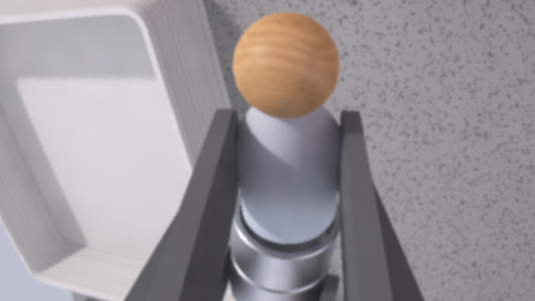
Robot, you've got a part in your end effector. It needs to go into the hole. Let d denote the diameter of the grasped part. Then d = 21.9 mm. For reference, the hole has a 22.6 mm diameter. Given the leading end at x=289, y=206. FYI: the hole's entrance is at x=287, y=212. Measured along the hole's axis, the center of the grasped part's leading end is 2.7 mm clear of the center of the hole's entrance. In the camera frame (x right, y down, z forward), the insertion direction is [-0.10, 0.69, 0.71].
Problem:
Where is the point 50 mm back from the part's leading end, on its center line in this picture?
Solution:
x=285, y=32
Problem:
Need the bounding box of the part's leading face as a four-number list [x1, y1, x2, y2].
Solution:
[244, 172, 333, 242]
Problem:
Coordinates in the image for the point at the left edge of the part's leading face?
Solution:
x=245, y=201
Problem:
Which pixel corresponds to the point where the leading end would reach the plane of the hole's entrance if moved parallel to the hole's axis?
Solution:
x=288, y=212
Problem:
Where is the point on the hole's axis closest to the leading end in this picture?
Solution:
x=288, y=205
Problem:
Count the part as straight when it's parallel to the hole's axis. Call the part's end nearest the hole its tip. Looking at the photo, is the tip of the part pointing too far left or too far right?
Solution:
It's pointing too far right.
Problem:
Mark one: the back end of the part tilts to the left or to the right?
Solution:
left
